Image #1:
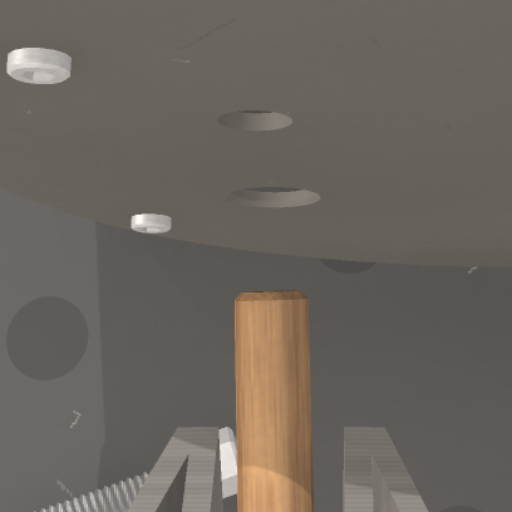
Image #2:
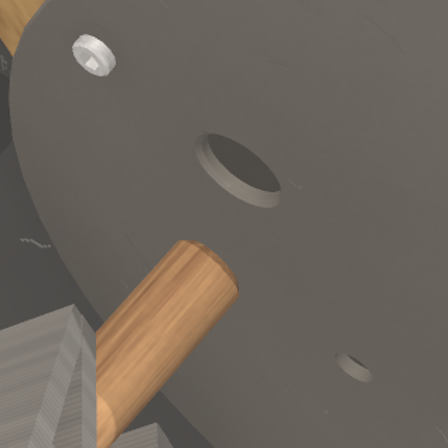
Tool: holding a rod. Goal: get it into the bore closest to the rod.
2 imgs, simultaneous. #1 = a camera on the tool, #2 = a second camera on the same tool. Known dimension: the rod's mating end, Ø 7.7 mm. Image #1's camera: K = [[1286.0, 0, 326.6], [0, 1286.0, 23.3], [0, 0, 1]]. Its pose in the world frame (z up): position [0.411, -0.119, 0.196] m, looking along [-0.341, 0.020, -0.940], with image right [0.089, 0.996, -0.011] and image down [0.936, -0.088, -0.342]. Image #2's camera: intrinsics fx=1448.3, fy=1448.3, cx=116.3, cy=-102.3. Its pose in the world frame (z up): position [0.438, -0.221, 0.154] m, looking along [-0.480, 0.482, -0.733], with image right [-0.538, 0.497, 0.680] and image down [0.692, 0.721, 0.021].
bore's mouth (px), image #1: [273, 197]
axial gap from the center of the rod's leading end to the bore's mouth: 11 mm
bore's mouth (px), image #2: [237, 170]
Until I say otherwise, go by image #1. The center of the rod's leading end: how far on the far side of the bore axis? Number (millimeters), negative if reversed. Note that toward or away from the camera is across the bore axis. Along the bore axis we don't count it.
-5
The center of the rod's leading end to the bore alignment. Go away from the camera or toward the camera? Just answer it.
away
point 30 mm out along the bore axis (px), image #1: [268, 485]
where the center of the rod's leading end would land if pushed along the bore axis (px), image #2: [273, 179]
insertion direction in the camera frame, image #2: [0.58, -0.63, 0.52]
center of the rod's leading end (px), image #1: [271, 291]
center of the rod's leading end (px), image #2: [213, 263]
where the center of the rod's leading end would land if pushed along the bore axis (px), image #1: [272, 188]
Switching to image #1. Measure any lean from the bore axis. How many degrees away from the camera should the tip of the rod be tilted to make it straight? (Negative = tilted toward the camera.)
9°
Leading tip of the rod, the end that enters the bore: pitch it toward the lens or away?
Away
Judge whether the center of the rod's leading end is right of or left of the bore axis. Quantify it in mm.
0 mm
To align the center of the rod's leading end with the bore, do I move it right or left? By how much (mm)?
0 mm
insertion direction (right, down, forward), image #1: [0.00, -0.94, 0.34]
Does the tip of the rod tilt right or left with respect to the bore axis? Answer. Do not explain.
left
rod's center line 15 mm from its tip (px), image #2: [107, 383]
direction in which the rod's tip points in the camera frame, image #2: [0.67, -0.63, 0.38]
